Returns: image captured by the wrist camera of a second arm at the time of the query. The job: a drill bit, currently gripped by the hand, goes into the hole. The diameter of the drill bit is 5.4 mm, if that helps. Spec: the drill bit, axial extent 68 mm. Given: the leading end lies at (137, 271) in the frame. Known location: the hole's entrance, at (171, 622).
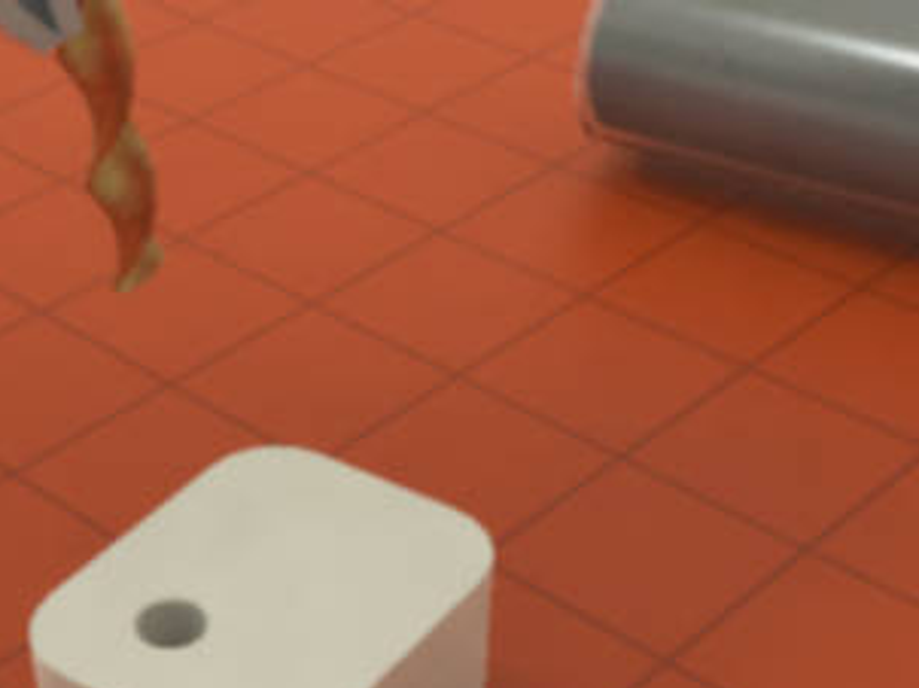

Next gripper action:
Tilt the drill bit's top 4° to the right and 23° further from the camera, pivoting on its leading end. Move the drill bit 8.3 mm nearer to the camera. Then slide it straight in.
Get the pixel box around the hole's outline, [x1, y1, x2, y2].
[135, 598, 208, 647]
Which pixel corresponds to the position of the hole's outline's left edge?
(135, 626)
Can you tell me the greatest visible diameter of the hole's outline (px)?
73
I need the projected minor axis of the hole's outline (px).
48
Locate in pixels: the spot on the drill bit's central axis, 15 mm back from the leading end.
(112, 144)
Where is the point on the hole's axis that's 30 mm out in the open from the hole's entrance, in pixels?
(144, 329)
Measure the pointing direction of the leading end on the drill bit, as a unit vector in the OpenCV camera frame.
[0.06, 0.38, 0.92]
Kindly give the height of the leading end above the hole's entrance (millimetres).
30.3
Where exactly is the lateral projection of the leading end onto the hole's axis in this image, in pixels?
(144, 325)
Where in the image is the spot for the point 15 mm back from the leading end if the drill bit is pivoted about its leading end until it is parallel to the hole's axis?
(120, 92)
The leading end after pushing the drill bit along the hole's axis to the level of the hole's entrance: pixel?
(165, 564)
